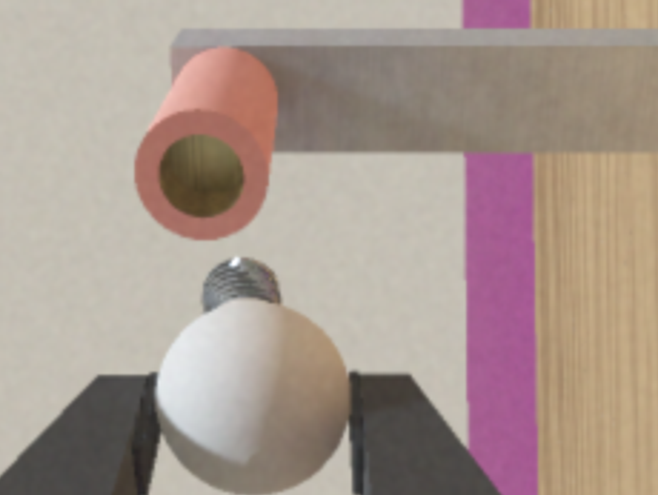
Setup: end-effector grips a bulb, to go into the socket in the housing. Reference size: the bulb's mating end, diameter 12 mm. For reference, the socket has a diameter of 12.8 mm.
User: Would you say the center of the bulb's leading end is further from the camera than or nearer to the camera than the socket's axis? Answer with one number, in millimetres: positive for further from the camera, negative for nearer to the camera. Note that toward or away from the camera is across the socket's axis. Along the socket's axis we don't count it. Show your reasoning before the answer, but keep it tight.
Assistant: Leading end at (240,289), socket at (201,177)
Gap along the axis ≈ 4.1 mm
Pushed straight in, it lands at (241,278)
Its miss has a component of 89.2 px further from the camera
Scale that way ≈ 6.2 px/mm
Offset = 89.2 / 6.2 = 14.4 mm
So: 14.4
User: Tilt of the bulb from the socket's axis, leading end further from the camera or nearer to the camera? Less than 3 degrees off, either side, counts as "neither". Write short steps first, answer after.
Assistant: Leading end at (240,289)
30 mm back along its center line: (256,413)
If it were straight, that would be at (225,384)
The difference has a component of 23.2 px further from the camera
At about 6.83 px/mm, that's 23.2 / 6.83 = 3.4 mm
Its back end leans asin(3.4 / 30) = 7° that way, so its leading end points nearer to the camera
So: Nearer
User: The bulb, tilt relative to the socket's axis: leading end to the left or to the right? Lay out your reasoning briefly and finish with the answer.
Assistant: Leading end at (240,289)
30 mm back along its center line: (256,413)
If it were straight, that would be at (225,384)
The difference has a component of 37.2 px to the right
At about 7.88 px/mm, that's 37.2 / 7.88 = 4.7 mm
Its back end leans asin(4.7 / 30) = 9° that way, so its leading end points to the left
So: Left
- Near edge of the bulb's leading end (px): (249,257)
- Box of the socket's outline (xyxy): [158, 134, 244, 217]
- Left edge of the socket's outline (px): (158,166)
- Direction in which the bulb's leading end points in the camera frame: [-0.13, -0.60, 0.79]
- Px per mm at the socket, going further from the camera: 6.5
